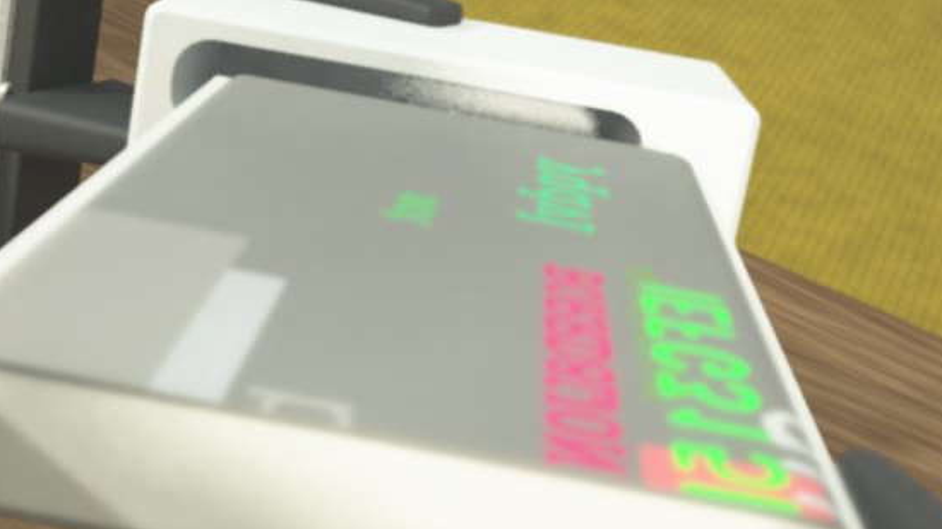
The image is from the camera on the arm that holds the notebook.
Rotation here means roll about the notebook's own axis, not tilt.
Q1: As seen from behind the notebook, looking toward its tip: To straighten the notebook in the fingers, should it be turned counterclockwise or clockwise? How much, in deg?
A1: 0.0 degrees
